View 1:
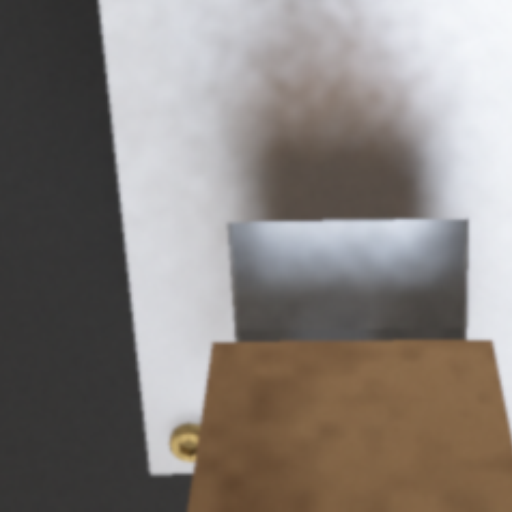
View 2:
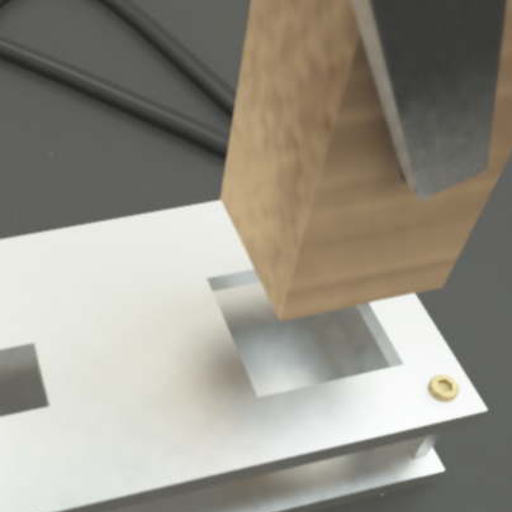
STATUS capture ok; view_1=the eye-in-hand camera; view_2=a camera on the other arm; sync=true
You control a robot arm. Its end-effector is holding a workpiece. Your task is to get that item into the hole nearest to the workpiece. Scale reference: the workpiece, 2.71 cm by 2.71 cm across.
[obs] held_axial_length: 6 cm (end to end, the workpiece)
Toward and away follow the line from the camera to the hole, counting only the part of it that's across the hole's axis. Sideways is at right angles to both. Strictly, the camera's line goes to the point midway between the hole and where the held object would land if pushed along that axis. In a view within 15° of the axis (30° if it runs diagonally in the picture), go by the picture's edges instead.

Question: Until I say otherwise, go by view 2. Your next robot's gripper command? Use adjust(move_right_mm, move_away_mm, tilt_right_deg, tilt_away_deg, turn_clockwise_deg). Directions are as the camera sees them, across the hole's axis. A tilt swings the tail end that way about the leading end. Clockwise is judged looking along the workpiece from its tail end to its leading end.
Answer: adjust(0.0, -0.1, 0, 0, 0)

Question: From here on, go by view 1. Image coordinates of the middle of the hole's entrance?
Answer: (350, 320)

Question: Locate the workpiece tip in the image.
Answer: (354, 450)

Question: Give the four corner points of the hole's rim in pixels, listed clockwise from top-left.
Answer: (226, 222), (469, 218), (465, 413), (240, 414)

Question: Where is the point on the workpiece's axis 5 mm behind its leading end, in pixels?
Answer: (355, 488)

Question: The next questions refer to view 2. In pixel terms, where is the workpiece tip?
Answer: (326, 241)

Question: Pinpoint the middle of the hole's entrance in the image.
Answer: (301, 319)

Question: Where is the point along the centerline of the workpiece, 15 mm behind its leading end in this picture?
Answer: (348, 172)

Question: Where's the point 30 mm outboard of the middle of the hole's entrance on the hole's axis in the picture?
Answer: (339, 201)

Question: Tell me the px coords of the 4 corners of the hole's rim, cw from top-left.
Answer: (206, 278), (339, 252), (404, 364), (257, 397)

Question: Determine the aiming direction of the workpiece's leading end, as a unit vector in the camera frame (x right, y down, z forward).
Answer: [-0.01, 0.61, 0.79]

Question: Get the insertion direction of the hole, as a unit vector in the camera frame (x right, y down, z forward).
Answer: [-0.01, 0.61, 0.79]

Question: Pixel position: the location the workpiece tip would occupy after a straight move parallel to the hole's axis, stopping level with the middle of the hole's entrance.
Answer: (301, 319)

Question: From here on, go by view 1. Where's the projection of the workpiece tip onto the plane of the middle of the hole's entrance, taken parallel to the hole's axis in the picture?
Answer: (351, 321)

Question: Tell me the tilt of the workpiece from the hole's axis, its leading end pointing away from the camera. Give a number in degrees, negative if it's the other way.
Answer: +0.1
